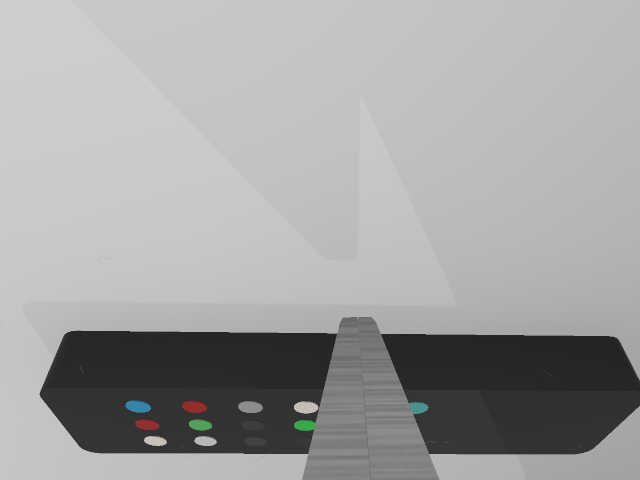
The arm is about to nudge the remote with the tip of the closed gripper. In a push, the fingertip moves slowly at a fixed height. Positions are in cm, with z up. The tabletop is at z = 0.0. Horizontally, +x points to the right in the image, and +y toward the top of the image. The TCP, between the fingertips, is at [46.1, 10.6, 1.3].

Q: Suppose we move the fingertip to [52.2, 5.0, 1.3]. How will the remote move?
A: It slides, and turns clockwise by about 15° (seen from above).
